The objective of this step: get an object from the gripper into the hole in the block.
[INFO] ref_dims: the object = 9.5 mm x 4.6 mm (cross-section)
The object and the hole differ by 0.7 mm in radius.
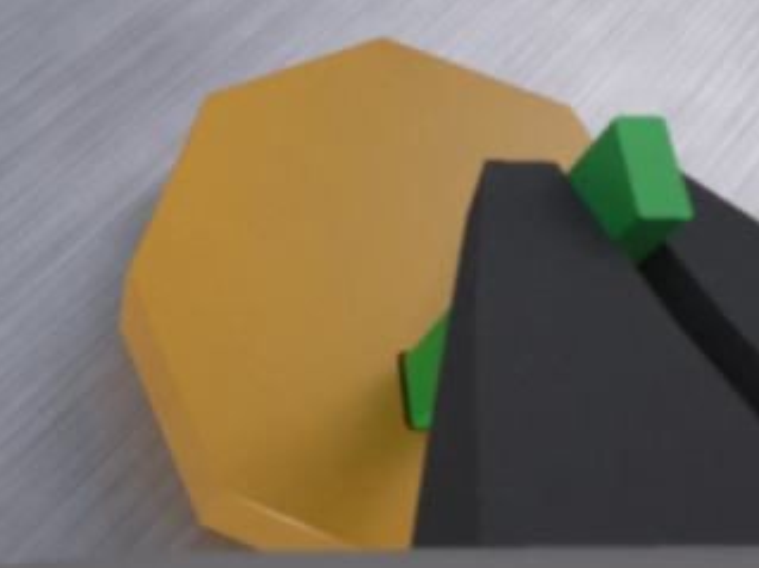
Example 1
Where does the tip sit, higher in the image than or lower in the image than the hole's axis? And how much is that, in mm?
lower, 0.5 mm
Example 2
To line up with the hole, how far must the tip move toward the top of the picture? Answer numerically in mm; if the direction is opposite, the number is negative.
0.5
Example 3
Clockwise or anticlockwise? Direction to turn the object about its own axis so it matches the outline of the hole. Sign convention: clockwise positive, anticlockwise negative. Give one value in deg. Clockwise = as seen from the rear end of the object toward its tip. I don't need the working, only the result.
0
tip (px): (425, 391)
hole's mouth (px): (421, 390)
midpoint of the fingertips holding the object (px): (564, 186)
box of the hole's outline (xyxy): [395, 350, 448, 431]
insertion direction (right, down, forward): [-0.10, 0.52, 0.85]
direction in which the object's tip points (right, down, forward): [-0.10, 0.53, 0.84]
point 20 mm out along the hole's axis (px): (467, 344)
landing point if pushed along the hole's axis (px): (422, 394)
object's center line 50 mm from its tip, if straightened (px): (570, 248)
